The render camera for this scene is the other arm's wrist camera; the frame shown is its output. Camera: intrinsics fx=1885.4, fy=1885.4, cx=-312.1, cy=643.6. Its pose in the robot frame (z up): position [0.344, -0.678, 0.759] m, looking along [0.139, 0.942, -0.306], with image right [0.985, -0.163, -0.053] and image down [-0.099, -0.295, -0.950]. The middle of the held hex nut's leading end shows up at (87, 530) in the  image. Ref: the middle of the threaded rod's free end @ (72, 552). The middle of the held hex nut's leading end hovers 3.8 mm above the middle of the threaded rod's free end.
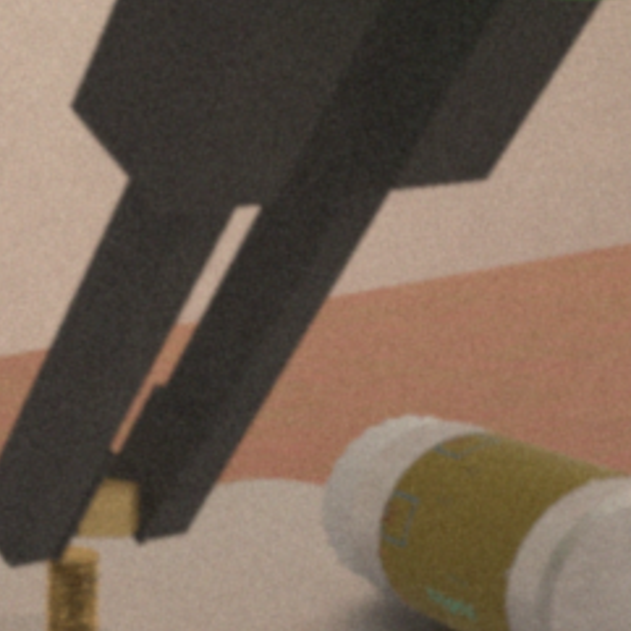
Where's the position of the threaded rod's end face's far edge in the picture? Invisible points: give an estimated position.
(72, 545)
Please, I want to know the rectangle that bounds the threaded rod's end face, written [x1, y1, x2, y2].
[45, 545, 99, 559]
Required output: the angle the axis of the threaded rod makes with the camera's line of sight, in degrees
75 degrees
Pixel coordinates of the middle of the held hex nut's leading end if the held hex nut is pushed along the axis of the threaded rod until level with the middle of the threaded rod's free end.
(87, 551)
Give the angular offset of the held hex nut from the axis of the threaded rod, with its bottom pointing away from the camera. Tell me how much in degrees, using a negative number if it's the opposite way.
-6
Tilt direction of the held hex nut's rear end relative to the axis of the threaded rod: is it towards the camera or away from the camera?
away
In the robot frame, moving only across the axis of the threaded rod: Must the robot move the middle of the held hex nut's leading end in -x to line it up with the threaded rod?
yes
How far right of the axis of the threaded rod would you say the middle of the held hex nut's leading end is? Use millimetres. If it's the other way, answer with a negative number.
+2.6
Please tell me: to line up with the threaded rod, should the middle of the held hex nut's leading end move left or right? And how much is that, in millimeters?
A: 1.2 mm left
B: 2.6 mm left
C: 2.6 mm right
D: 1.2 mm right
B
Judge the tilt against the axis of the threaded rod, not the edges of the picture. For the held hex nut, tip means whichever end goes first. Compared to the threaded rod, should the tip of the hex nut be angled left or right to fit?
Right.
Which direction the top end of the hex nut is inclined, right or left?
It is inclined to the right.
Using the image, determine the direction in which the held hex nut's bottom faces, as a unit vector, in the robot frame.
[-0.09, -0.08, -0.99]
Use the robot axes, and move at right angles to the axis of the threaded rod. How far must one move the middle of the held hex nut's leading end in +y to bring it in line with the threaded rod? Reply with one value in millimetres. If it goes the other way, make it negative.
+0.1
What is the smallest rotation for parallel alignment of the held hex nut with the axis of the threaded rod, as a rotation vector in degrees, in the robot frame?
[5, -5, 0]
